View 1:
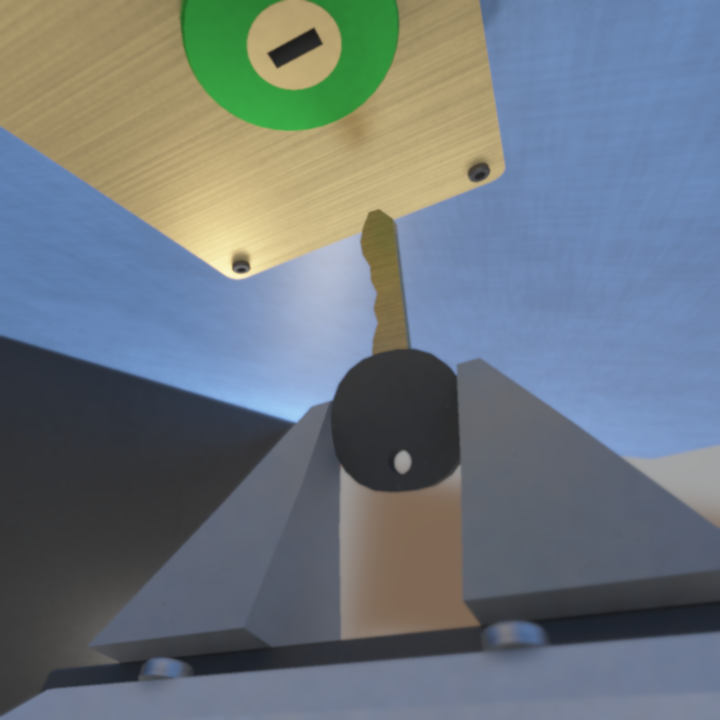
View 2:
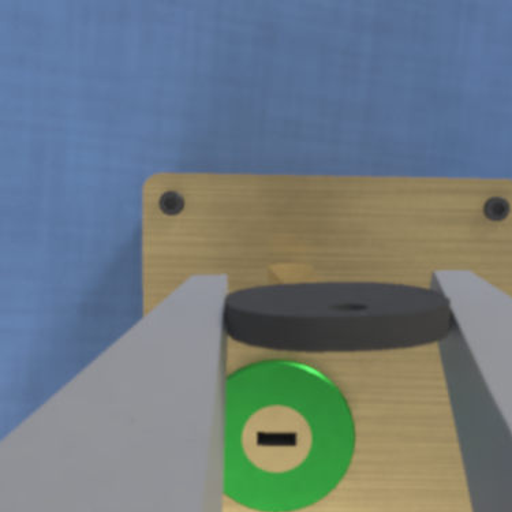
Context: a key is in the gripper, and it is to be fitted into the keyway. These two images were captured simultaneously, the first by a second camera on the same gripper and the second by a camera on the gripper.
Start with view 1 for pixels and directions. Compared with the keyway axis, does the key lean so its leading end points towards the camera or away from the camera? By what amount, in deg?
2 deg towards
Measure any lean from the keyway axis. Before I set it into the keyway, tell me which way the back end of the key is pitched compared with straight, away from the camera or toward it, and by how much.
Away from the camera by 2°
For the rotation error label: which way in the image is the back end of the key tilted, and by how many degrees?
Left, 6°
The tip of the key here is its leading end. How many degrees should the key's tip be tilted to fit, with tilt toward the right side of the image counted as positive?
-6°
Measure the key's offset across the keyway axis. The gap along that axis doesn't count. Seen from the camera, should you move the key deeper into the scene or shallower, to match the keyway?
Shallower
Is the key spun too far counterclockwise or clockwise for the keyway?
Counterclockwise
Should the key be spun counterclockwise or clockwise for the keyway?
Clockwise
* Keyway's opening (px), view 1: [295, 48]
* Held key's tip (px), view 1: [376, 213]
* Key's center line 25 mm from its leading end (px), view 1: [388, 331]
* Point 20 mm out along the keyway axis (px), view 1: [315, 160]
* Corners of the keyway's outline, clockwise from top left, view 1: [266, 52], [314, 26], [323, 44], [276, 68]
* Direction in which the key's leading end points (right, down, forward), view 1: [-0.08, -0.95, 0.29]
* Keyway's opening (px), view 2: [276, 439]
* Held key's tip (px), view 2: [286, 270]
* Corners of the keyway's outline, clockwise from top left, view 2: [256, 431], [296, 432], [296, 446], [256, 445]
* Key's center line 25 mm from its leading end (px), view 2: [310, 290]
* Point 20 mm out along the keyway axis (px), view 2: [277, 486]
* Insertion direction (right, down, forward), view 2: [0.00, -0.12, 0.99]
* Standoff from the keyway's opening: 6.7 mm
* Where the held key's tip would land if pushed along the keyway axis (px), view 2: [285, 265]
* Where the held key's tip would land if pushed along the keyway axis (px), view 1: [369, 186]
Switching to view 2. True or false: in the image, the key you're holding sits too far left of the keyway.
False
